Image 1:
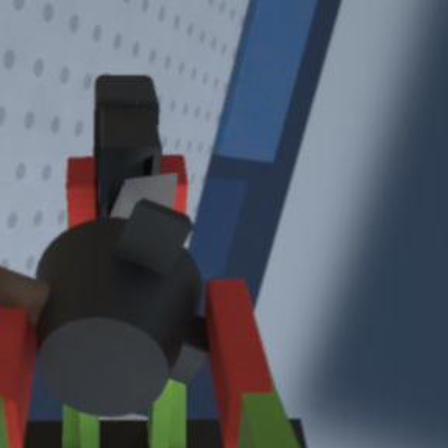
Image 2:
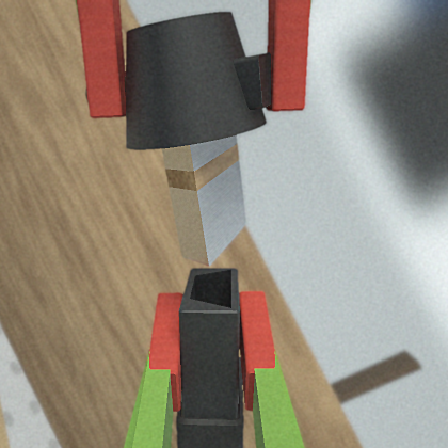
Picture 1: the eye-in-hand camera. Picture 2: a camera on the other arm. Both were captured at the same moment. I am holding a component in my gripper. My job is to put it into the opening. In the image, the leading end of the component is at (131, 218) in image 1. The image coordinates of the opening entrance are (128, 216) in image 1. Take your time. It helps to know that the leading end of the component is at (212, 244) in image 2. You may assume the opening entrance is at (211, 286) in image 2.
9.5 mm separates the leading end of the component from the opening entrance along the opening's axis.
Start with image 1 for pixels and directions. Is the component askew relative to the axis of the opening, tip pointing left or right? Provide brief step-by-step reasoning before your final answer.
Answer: Tip at (131, 218)
30 mm back along its center line: (114, 305)
If it were straight, that would be at (138, 292)
The difference has a component of 24.8 px left
At about 5.56 px/mm, that's 24.8 / 5.56 = 4.5 mm
Its tail end leans asin(4.5 / 30) = 9° that way, so its tip points right
Answer: right
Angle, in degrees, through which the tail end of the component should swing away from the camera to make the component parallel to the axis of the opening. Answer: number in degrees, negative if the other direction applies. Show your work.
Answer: Tip at (131, 218)
30 mm back along its center line: (114, 305)
If it were straight, that would be at (138, 292)
The difference has a component of 11.5 px away from the camera
At about 4.69 px/mm, that's 11.5 / 4.69 = 2.5 mm
Its tail end leans asin(2.5 / 30) = 5° that way, so its tip points toward the camera
Answer: -5
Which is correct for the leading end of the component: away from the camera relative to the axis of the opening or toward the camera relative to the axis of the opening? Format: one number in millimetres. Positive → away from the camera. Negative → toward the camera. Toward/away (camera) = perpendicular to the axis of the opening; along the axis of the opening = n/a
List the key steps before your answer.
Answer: Image 1: tip at (131, 218), opening at (128, 216)
Image 2: tip at (212, 244), opening at (211, 286)
Let g be the gap along the axis, d the offset away from image 1's camera, and s the offset to the right in image 1
s ≈ 0.6 mm
In image 1 it looks 0.6 mm out along the axis: 0.44 g + 0.9 d = 0.6
In image 2 it looks 10.3 mm out along the axis: 0.95 g - 0.31 d + 0.03 s = 10.3
Solving: g = 9.5 mm, d = -4.0 mm
Answer: -4.0
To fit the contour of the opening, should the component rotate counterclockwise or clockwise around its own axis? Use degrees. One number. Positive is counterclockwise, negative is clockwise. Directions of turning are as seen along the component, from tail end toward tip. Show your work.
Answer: Across its tip, its midline runs from (112, 211) to (149, 226)
Matched to the opening, that would run from (111, 217) to (151, 220)
So it's rolled about 19° clockwise
Answer: 19
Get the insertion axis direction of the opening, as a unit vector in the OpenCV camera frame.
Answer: [0.01, -0.56, 0.83]
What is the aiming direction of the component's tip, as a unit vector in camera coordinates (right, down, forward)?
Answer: [0.15, -0.63, 0.76]
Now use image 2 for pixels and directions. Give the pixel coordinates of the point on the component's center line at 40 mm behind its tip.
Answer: (185, 62)
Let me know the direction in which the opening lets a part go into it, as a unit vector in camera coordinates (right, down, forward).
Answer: [0.02, 0.93, 0.38]
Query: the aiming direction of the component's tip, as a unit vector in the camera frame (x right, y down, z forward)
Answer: [0.16, 0.88, 0.46]
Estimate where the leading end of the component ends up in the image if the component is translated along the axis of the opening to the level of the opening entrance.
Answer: (212, 281)
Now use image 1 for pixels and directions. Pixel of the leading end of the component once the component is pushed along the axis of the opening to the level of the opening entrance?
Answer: (129, 200)
